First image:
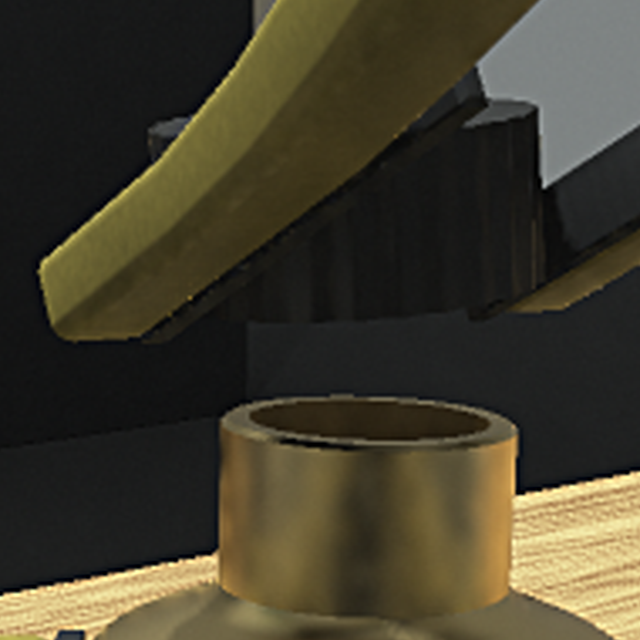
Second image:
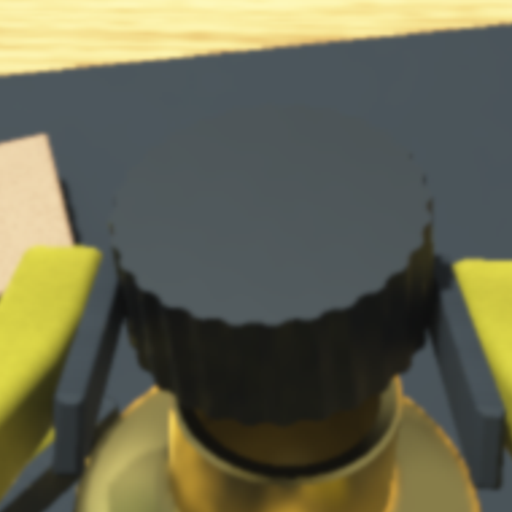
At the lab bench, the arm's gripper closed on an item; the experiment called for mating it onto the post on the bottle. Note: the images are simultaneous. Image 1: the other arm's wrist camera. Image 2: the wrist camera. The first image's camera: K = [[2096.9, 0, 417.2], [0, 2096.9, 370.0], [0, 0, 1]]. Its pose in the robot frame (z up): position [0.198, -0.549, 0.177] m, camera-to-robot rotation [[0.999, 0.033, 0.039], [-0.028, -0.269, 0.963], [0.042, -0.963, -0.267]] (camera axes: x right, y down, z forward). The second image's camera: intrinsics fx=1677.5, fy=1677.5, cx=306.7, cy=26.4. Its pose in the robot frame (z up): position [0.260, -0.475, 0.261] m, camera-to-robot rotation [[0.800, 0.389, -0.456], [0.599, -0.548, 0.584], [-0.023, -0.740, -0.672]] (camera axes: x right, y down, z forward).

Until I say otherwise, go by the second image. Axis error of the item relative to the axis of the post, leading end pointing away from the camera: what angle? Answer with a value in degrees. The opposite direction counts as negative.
0

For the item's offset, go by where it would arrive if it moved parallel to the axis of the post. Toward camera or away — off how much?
1.0 mm away from the camera.

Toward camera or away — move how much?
1.0 mm toward the camera.

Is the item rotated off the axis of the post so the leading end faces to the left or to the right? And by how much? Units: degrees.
7 degrees right
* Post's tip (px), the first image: (369, 419)
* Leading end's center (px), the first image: (354, 285)
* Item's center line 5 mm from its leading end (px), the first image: (350, 215)
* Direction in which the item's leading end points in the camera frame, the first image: [0.05, 0.97, 0.22]
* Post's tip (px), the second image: (286, 388)
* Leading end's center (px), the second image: (280, 305)
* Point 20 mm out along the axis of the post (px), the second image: (297, 229)
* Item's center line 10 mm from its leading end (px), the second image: (271, 223)
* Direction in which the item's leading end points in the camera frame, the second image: [0.06, 0.80, 0.59]
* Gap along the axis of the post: 9.6 mm
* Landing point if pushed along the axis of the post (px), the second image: (276, 379)
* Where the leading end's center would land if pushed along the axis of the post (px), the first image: (349, 417)

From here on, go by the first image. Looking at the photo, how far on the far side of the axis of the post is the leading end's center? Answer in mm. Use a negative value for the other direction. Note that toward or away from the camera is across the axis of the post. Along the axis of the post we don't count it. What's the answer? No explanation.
0.2

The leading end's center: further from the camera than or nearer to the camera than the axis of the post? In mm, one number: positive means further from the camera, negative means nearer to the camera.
0.2
